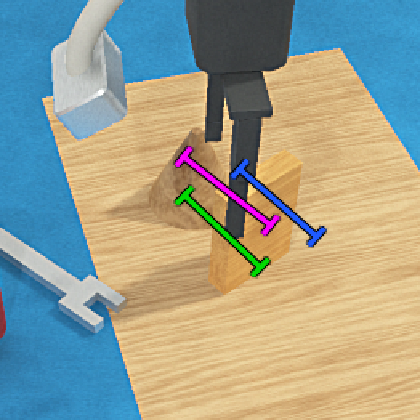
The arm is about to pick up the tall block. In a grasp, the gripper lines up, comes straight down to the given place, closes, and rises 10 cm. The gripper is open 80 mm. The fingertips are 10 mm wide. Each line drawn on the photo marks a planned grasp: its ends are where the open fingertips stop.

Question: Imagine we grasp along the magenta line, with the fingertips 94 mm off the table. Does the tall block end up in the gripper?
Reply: No.
